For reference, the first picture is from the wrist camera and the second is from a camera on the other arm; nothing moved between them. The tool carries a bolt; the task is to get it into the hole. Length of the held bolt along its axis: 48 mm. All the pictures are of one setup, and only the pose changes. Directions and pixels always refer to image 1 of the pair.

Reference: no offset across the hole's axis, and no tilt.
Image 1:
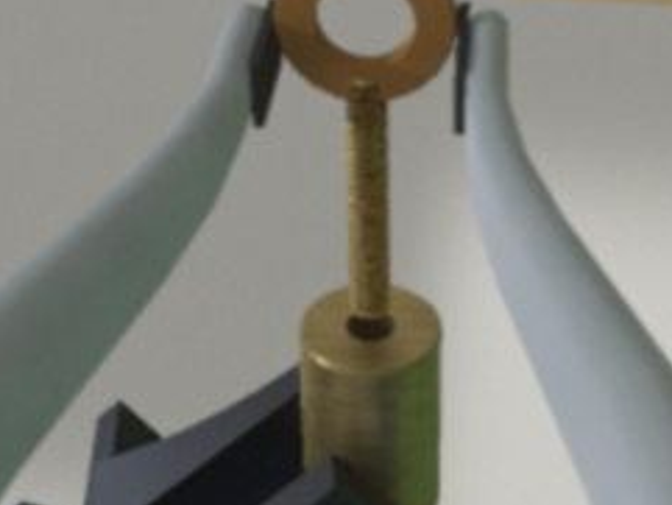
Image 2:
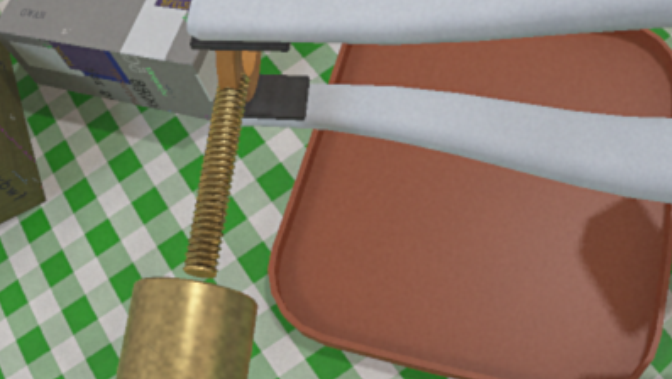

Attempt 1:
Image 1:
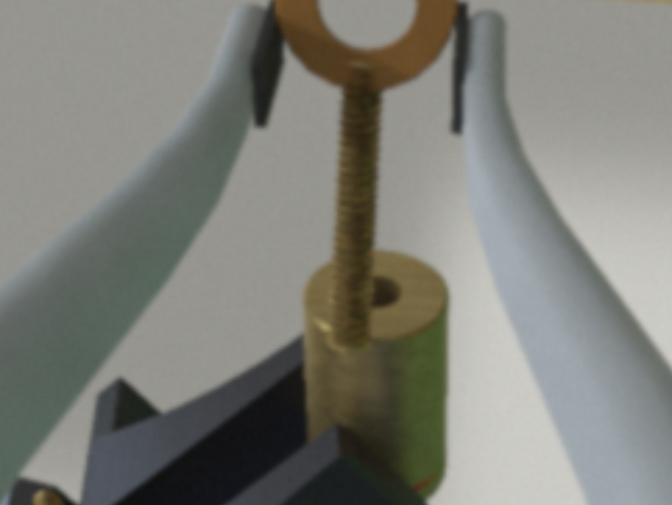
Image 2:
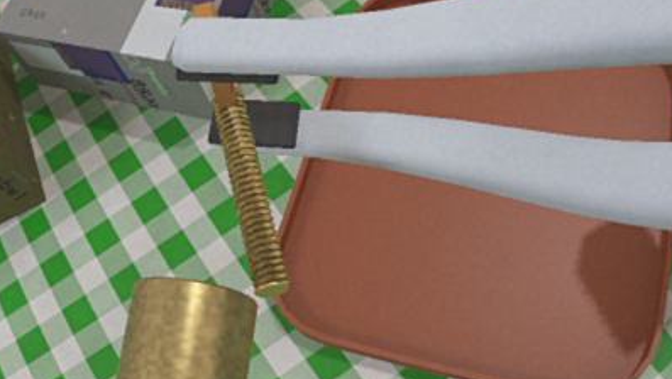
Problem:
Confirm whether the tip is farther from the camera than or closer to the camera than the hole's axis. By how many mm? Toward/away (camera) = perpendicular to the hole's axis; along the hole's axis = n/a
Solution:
closer, 10.7 mm
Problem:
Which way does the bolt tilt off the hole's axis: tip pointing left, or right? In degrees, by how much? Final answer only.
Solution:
left, 4 degrees
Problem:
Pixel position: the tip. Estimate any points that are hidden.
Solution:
[348, 345]
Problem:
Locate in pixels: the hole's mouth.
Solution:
[376, 291]

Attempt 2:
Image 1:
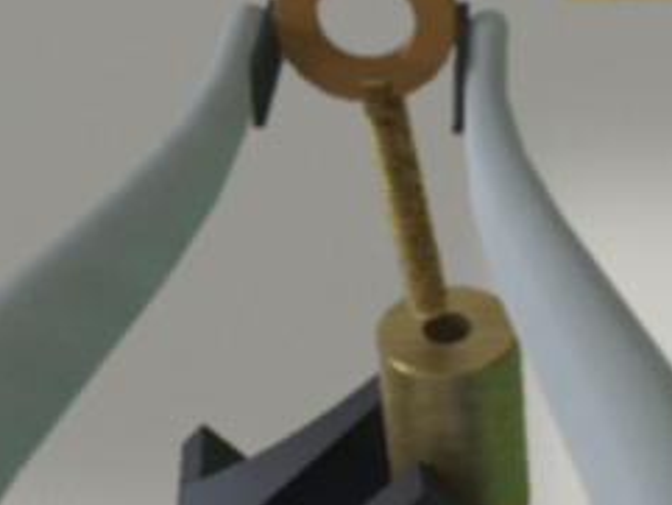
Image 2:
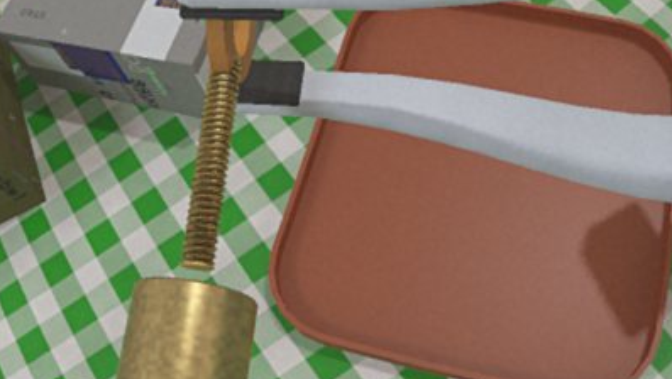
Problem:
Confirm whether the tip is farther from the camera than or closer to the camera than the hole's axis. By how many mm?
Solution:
farther, 0.2 mm
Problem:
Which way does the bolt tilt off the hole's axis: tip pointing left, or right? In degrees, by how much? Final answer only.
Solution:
right, 6 degrees
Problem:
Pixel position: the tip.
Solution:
[429, 306]
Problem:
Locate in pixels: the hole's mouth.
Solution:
[447, 327]

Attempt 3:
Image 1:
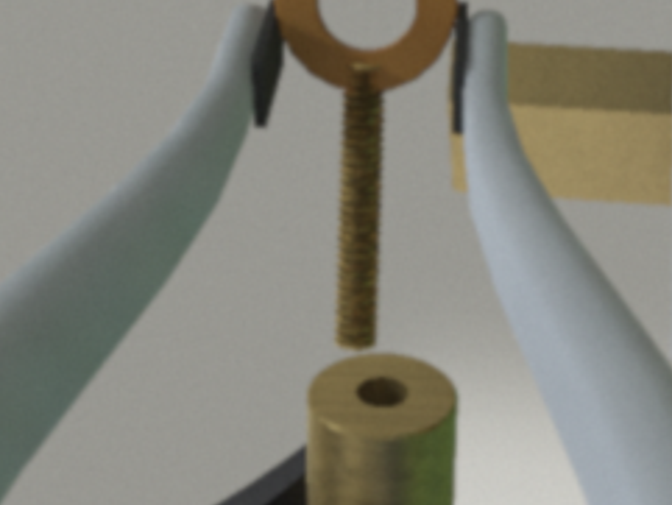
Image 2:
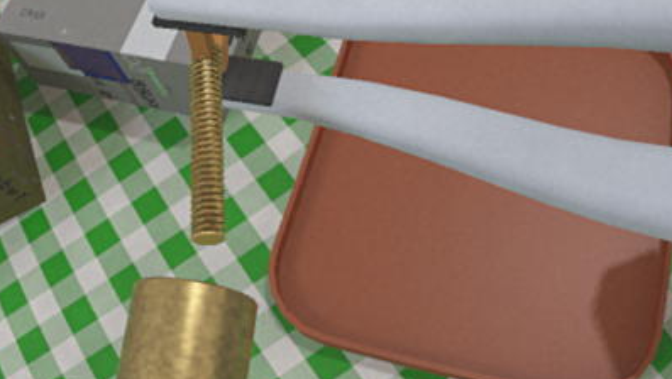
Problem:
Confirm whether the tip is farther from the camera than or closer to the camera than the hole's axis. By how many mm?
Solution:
closer, 1.1 mm
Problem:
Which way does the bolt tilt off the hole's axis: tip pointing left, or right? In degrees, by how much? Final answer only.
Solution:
left, 1 degree
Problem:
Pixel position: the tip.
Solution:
[355, 343]
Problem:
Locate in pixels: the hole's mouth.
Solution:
[382, 392]

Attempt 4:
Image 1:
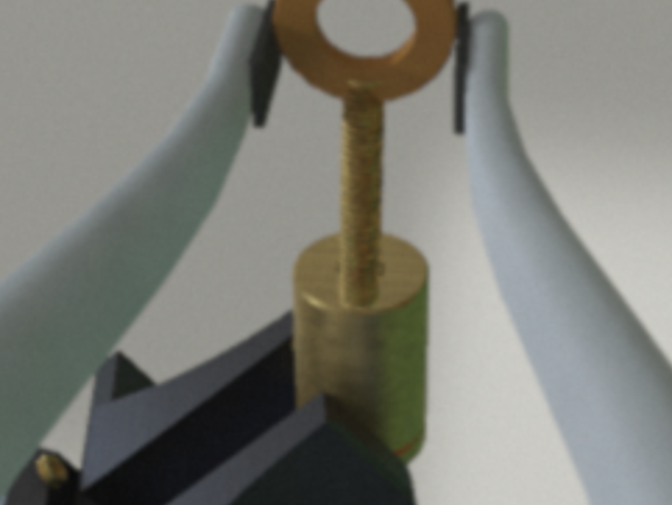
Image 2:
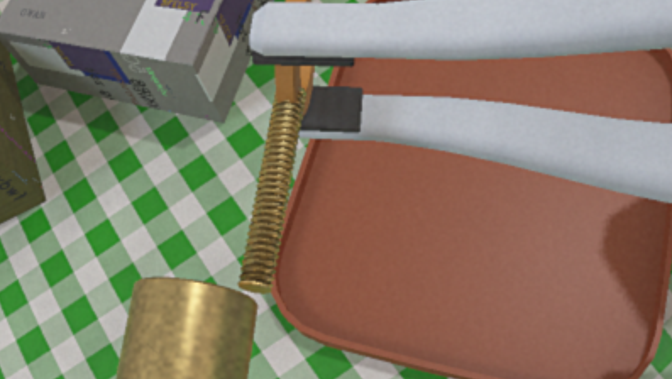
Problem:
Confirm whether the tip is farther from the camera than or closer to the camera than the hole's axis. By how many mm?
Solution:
closer, 7.9 mm
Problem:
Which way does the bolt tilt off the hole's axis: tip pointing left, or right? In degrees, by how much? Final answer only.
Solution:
left, 2 degrees
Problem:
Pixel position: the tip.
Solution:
[359, 298]
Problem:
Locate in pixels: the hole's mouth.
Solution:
[360, 268]
